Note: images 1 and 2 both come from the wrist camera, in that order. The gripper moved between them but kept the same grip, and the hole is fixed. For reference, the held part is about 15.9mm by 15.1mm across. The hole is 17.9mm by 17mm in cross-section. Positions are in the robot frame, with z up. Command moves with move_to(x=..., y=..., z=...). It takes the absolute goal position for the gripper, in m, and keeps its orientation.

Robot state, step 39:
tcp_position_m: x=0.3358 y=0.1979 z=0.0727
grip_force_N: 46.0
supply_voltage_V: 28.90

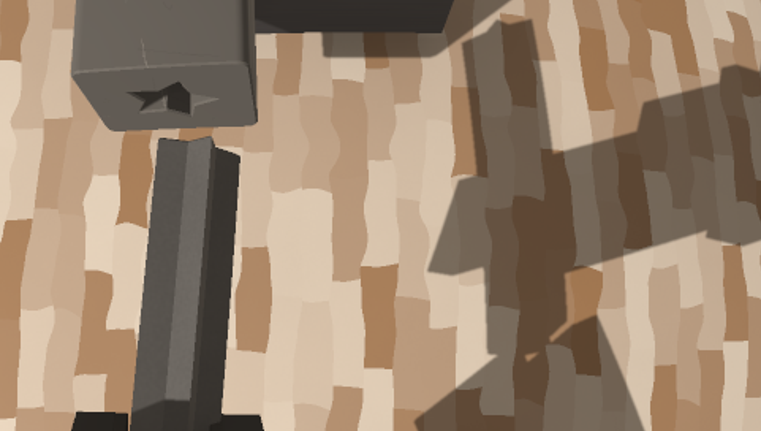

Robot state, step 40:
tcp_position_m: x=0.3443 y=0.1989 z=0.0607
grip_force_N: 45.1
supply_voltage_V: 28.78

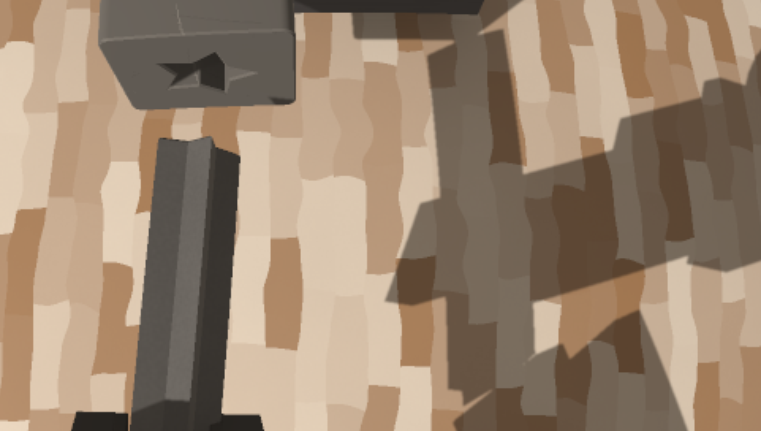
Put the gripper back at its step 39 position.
move_to(x=0.3358, y=0.1979, z=0.0727)
